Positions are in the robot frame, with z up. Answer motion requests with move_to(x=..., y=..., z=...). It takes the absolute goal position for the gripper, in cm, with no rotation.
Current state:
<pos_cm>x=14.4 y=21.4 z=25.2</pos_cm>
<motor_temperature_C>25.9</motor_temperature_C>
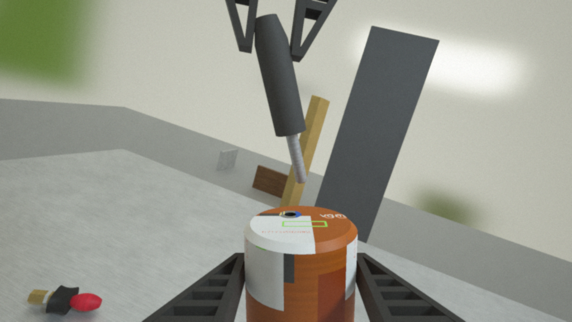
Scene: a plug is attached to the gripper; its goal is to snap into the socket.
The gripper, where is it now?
x=14.4 y=21.4 z=25.2
